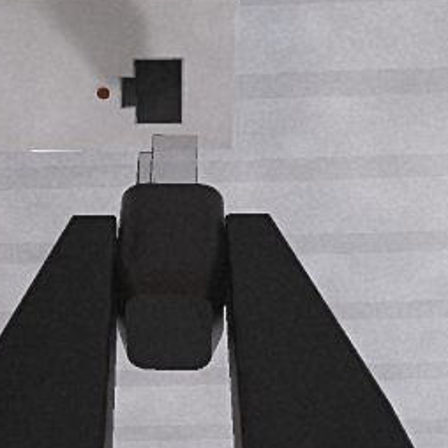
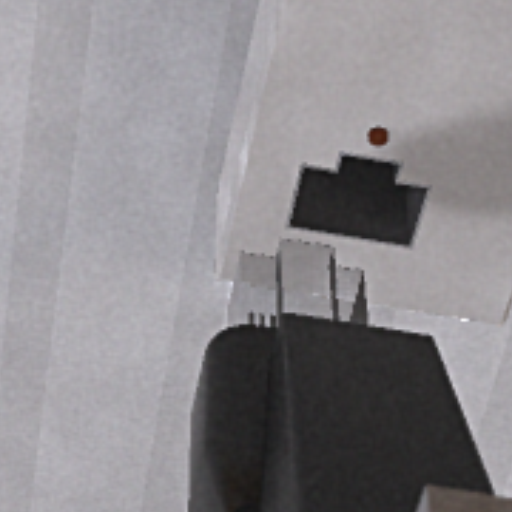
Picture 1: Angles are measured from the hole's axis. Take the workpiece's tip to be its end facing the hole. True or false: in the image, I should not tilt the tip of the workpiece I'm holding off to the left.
False
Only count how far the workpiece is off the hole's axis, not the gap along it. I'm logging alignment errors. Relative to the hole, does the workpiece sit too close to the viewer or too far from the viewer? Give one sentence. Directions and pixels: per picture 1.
It sits too far from the viewer.
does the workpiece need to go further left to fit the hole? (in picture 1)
yes
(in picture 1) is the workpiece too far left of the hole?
no
